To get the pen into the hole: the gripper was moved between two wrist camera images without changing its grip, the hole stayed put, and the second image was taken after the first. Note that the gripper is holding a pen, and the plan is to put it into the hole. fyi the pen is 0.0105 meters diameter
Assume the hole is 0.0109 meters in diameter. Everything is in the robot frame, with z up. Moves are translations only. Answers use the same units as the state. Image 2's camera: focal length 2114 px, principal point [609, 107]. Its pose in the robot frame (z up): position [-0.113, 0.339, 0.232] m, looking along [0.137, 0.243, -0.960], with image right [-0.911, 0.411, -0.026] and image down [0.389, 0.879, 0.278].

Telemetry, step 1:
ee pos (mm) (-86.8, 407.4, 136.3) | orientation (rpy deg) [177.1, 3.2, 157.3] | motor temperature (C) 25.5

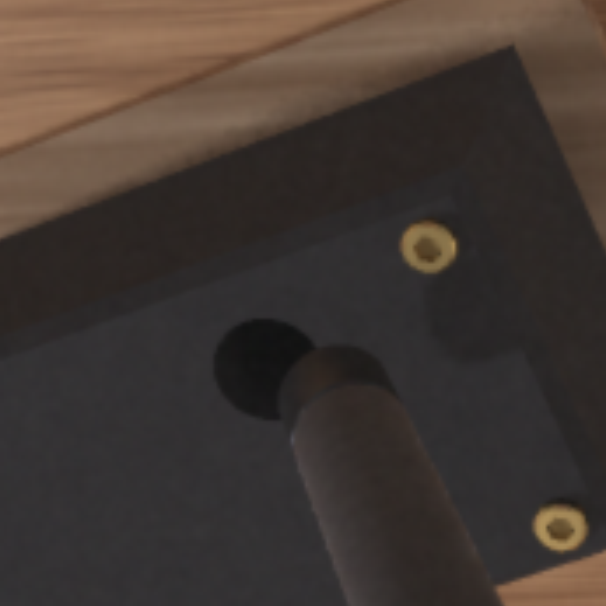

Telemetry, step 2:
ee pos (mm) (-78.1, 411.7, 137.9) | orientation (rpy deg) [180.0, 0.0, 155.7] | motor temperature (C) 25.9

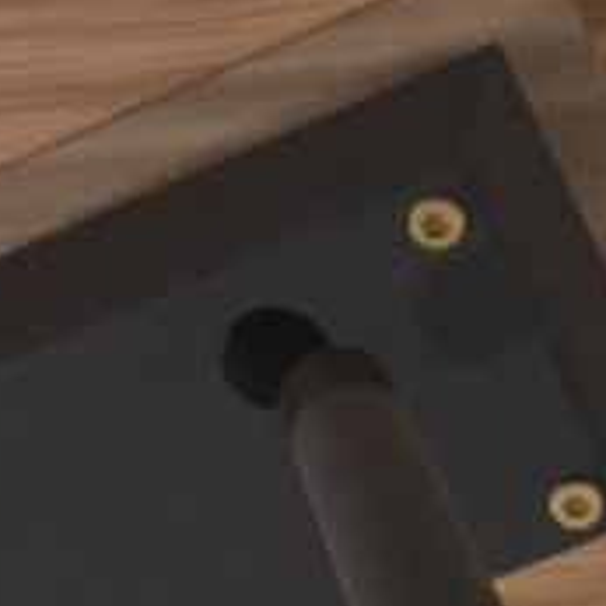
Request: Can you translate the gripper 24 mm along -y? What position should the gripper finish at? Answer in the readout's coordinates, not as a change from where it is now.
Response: (-78.1, 387.7, 137.9)
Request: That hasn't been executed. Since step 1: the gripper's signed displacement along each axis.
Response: (8.7, 4.3, 1.6)
